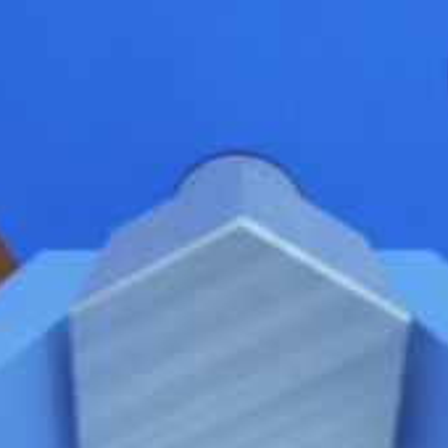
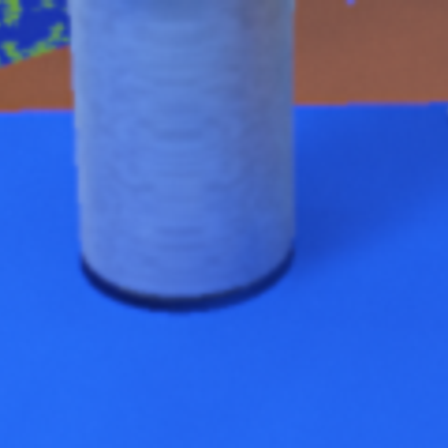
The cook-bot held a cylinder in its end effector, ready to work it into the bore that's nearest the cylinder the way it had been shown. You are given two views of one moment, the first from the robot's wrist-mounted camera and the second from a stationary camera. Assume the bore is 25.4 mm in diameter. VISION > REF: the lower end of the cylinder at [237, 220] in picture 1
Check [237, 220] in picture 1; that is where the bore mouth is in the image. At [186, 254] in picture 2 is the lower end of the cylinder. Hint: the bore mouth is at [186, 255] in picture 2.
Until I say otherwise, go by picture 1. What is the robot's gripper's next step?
It's lined up and straight, so slide it straight in.
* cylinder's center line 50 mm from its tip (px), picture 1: [237, 332]
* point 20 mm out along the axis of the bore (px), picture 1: [238, 253]
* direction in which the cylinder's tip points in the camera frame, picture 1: [0.00, -0.36, 0.93]
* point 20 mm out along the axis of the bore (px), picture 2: [182, 98]
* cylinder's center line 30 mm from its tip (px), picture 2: [181, 13]
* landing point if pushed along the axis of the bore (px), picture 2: [186, 255]
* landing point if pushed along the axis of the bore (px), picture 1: [237, 220]
